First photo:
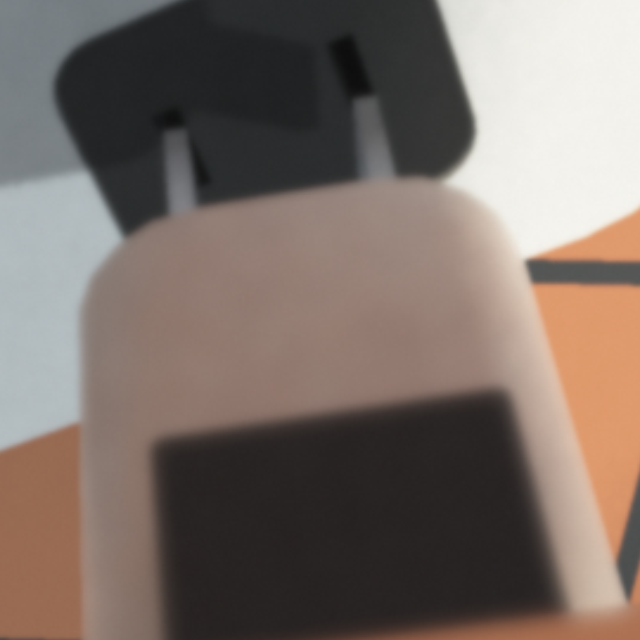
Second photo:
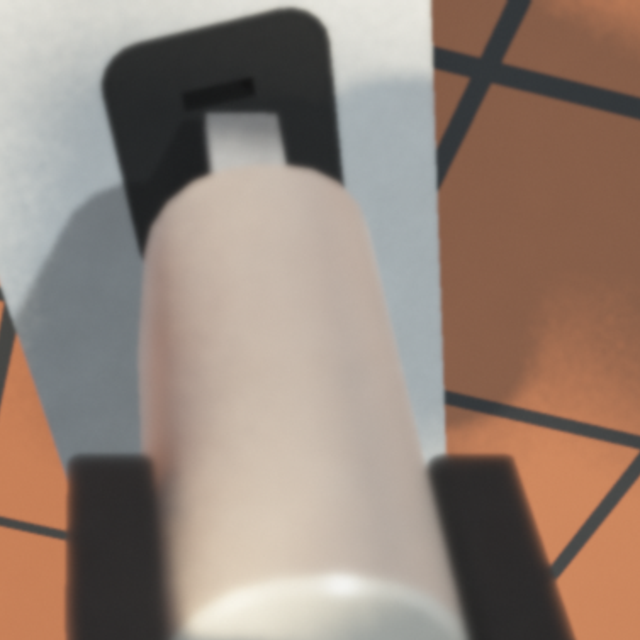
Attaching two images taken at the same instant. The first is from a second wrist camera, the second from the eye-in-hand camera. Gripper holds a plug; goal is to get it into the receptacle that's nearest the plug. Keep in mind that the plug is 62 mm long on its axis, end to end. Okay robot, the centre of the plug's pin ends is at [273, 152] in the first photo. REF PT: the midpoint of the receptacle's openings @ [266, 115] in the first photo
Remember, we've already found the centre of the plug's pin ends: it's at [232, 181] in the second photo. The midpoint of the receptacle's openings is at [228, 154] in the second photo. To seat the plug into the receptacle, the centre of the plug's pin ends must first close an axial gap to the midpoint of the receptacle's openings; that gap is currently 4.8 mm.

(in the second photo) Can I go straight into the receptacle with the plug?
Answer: No. Twist the plug 14° anticlockwise, as seen from its rear end. Then guide it straight in.
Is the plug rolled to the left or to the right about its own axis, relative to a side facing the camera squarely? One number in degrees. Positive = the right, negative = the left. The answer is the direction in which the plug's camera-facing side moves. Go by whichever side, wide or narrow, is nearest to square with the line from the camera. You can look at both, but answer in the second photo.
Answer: 13
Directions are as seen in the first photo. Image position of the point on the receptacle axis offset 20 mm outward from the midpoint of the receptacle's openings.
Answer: [293, 285]
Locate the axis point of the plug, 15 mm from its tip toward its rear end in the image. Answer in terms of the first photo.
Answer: [292, 280]
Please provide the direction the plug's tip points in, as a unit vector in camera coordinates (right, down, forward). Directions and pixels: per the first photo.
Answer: [0.01, -0.74, 0.67]
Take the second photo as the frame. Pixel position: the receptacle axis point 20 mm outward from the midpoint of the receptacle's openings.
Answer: [247, 277]
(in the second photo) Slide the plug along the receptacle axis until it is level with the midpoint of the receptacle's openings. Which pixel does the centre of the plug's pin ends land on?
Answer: [228, 153]
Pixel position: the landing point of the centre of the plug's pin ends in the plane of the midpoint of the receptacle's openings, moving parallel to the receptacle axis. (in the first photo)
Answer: [267, 115]
